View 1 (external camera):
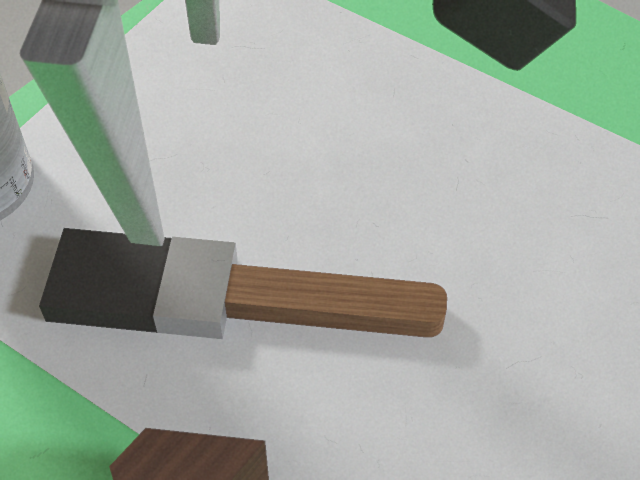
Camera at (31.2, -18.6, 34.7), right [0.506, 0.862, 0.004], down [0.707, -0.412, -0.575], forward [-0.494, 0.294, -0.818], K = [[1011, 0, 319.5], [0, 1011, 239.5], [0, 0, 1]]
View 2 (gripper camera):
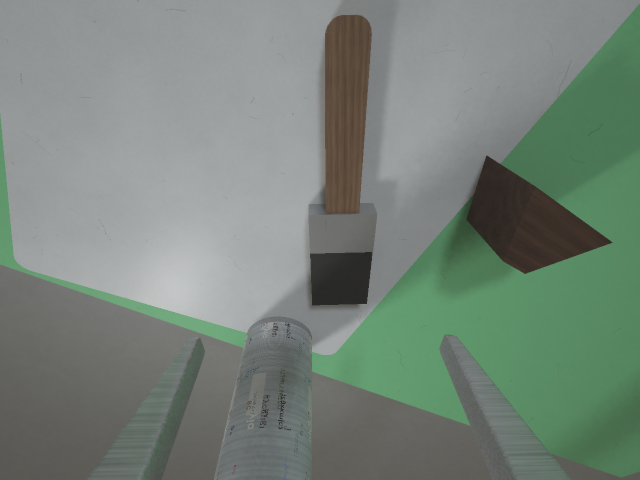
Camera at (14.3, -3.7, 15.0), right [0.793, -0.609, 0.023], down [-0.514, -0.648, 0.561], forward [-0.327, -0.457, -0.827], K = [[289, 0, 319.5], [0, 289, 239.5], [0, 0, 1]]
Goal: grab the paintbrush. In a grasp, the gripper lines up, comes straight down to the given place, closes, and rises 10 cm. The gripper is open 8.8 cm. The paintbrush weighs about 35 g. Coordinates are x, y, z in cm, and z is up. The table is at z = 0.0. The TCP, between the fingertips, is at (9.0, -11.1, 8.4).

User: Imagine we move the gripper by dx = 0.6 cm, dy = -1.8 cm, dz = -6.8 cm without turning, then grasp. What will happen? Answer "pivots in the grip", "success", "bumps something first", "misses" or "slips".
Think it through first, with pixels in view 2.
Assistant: Open fingertips: (271, 254) and (421, 254)
Their height above the table: 1.6 cm
Way in: clear.
Between the pads: nothing. They close 0.3 cm short of it.
Answer: misses

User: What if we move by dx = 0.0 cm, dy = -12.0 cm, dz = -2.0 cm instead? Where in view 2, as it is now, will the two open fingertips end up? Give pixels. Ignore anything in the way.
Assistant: (369, 411) and (510, 409)

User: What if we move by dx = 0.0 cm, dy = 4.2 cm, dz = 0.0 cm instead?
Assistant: (89, 275) and (383, 274)
